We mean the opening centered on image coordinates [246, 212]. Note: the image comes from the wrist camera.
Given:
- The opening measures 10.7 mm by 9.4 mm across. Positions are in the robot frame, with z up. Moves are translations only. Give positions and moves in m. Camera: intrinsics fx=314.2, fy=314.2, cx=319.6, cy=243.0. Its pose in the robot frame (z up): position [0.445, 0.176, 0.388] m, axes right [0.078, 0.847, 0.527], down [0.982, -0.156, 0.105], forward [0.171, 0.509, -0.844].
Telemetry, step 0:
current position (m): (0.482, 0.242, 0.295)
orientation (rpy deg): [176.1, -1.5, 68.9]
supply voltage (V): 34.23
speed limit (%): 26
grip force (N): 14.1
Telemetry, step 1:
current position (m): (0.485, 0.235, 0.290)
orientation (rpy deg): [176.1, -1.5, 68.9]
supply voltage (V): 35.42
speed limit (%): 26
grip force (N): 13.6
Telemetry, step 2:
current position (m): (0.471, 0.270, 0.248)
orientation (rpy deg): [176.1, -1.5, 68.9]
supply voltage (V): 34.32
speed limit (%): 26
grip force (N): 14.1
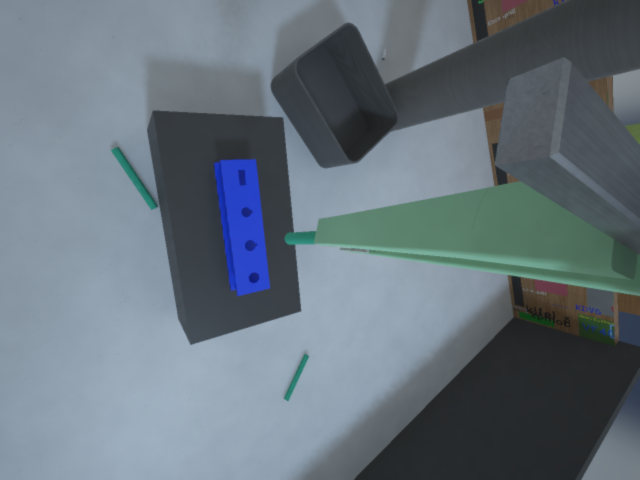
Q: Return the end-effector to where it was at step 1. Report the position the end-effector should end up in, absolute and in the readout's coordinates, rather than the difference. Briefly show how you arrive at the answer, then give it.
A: Now at (0.471, 0.270, 0.248)
Move by (0.014, -0.035, 0.042)
x: 0.471 + 0.014 = 0.485
y: 0.270 - 0.035 = 0.235
z: 0.248 + 0.042 = 0.290
Answer: (0.485, 0.235, 0.290)
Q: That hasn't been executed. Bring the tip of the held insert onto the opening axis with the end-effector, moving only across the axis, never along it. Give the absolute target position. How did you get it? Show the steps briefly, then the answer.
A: Now at (0.471, 0.270, 0.248)
Move by (-0.016, 0.001, 0.000)
x: 0.471 - 0.016 = 0.455
y: 0.270 + 0.001 = 0.271
z: 0.248 + 0.000 = 0.248
Answer: (0.455, 0.271, 0.248)
